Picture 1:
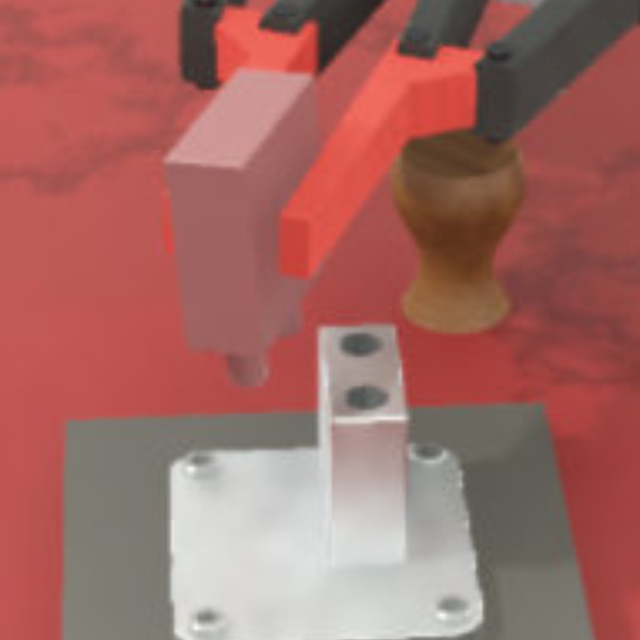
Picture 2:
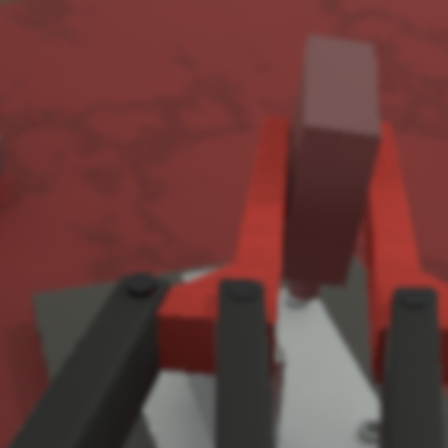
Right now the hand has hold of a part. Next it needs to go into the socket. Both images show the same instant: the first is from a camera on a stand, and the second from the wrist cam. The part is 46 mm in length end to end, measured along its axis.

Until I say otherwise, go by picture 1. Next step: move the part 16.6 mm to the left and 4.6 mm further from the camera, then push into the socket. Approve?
Not yet. That move goes the wrong way. Tilt the part's tail end 5° to the right, pivoting on its lower end. Turn it 22° anticlockwise, as seen from its tail end. Move the part 16.6 mm to the right and 4.6 mm further from the camera. Then guide it straight in.
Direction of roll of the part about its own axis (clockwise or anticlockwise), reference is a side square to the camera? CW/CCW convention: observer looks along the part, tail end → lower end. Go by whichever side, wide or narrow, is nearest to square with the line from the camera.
clockwise
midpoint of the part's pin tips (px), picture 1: (265, 353)
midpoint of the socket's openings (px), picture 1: (363, 370)
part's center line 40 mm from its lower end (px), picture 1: (243, 147)
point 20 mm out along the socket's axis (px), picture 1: (363, 272)
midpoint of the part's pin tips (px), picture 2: (303, 265)
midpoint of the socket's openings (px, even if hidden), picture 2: (232, 314)
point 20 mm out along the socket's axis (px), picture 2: (234, 240)
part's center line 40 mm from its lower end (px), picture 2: (336, 107)
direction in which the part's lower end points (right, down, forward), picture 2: [-0.17, 0.89, 0.42]
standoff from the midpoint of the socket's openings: 6.6 mm
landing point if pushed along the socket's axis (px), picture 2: (301, 288)
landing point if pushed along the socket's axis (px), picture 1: (266, 385)
